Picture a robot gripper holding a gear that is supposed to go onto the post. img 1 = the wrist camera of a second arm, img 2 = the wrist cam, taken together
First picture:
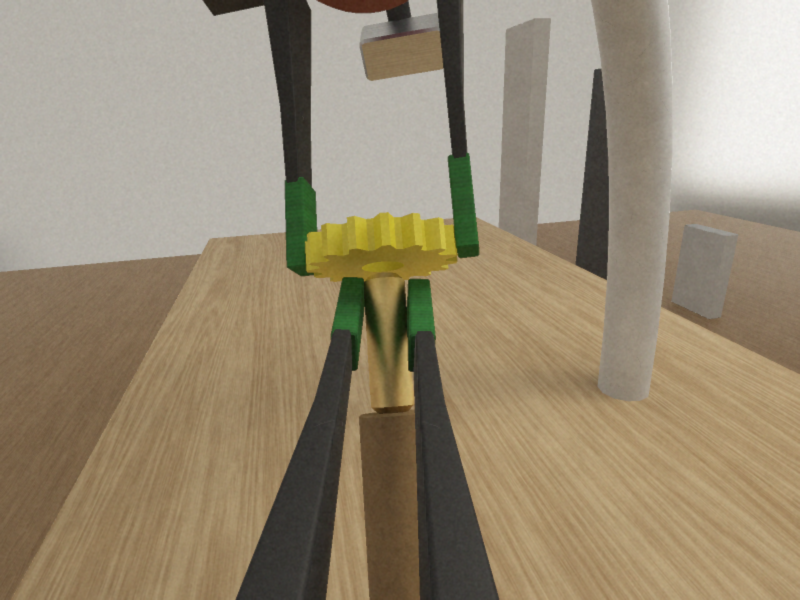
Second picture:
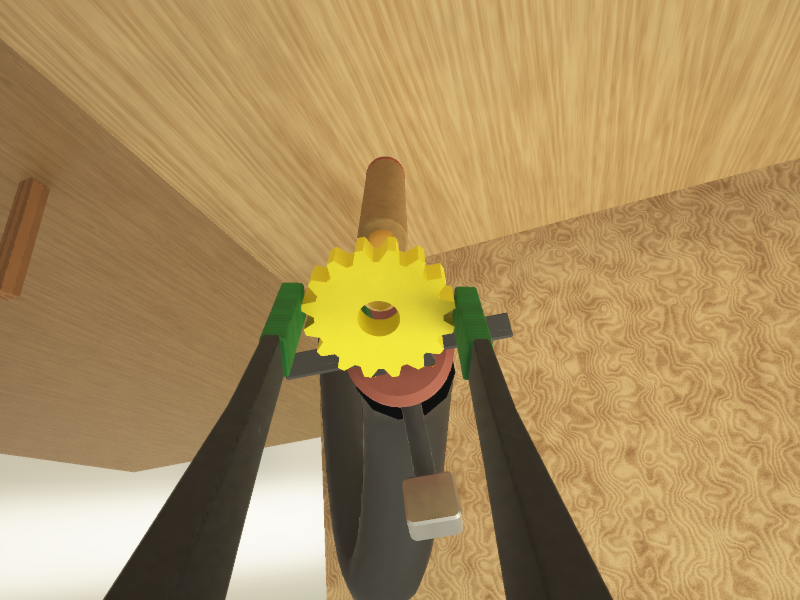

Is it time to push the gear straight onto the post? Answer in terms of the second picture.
Yes. It's lined up and straight, so push it straight on.
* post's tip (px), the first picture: (383, 275)
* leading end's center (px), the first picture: (382, 266)
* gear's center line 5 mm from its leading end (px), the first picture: (381, 252)
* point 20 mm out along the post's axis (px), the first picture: (379, 217)
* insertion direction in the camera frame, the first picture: [0.07, 0.98, -0.17]
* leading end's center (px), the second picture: (379, 302)
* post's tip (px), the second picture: (379, 298)
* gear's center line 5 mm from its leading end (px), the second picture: (379, 311)
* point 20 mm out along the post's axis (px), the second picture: (378, 333)
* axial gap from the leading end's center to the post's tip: 3.0 mm
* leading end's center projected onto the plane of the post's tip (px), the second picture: (379, 298)
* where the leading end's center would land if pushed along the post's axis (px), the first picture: (383, 275)
